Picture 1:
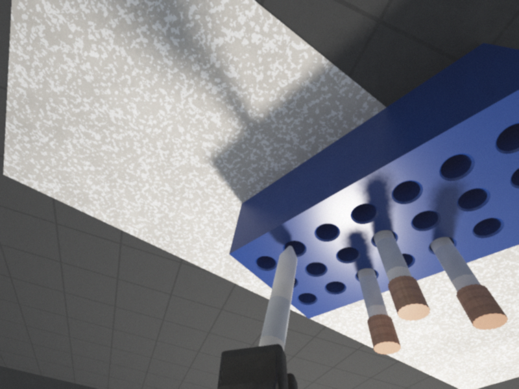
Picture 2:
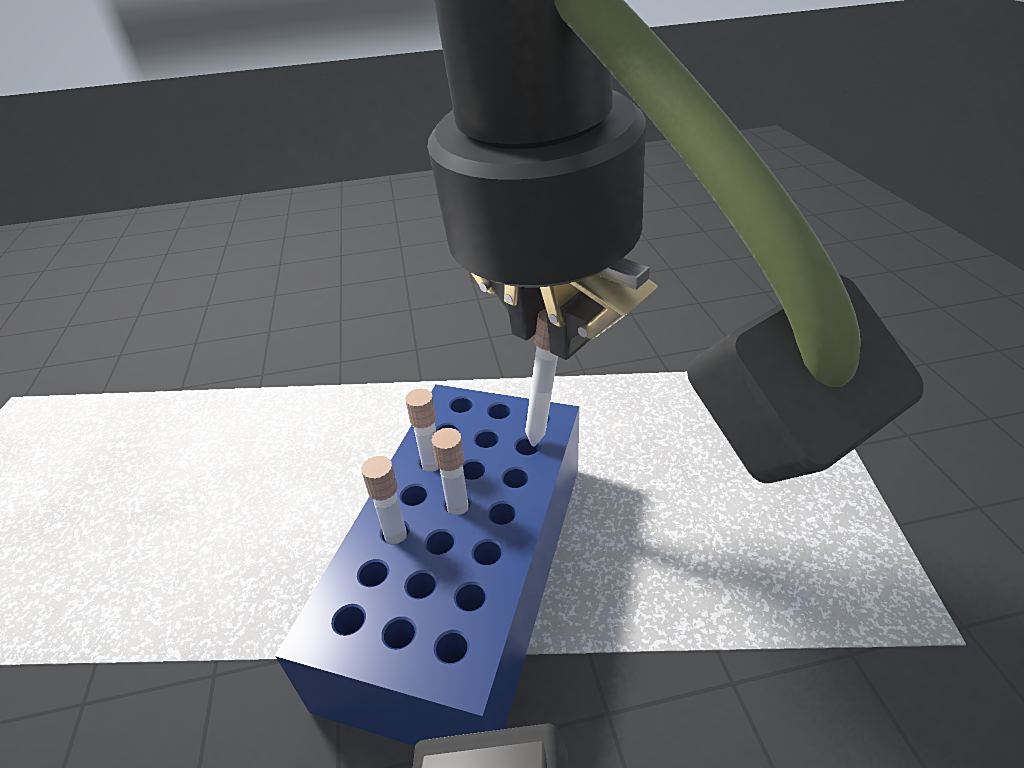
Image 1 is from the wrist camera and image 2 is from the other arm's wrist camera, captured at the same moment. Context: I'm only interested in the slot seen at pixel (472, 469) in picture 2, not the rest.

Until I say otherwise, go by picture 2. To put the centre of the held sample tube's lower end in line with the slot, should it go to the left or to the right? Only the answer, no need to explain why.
Left

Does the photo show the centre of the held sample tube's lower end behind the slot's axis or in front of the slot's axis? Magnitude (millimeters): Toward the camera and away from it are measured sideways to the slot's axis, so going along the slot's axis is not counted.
13 mm behind

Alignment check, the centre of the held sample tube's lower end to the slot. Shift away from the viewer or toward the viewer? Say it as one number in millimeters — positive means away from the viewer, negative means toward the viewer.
-13

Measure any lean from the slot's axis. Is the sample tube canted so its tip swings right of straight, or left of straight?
Left

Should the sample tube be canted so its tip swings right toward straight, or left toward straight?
Right

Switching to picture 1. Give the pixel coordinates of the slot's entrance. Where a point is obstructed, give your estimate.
(348, 255)

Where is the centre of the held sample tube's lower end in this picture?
(290, 247)

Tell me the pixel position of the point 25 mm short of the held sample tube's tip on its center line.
(284, 280)

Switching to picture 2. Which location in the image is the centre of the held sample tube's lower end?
(533, 444)

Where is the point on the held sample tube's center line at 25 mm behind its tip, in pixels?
(538, 408)

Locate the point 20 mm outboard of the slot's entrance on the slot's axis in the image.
(468, 441)

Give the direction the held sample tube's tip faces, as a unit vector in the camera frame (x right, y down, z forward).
[-0.08, 0.78, 0.62]

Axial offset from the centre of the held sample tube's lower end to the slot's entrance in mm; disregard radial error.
0 mm

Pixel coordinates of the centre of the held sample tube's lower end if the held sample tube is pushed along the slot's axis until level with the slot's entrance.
(533, 445)

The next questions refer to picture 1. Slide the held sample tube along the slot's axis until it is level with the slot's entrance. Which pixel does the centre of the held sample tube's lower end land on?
(290, 247)

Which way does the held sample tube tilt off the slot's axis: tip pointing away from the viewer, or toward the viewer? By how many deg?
5° away

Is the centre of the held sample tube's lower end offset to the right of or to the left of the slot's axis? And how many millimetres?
33 mm left

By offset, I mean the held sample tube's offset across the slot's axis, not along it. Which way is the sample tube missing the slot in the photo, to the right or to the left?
It's missing it to the left.
